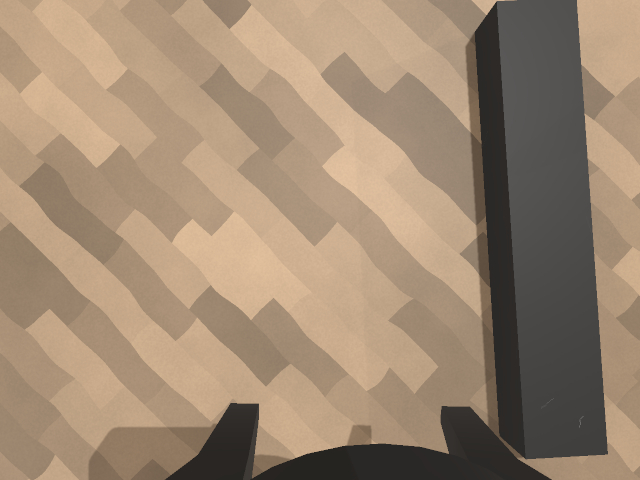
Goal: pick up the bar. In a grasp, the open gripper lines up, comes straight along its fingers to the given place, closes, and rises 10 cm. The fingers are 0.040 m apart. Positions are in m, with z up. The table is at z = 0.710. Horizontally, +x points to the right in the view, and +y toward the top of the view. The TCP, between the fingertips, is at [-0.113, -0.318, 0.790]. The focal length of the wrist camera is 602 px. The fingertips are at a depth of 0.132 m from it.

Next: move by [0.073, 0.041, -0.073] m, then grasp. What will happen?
It's held firmly, and lifts cleanly.

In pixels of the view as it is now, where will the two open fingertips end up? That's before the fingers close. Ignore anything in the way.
[487, 238] and [602, 241]
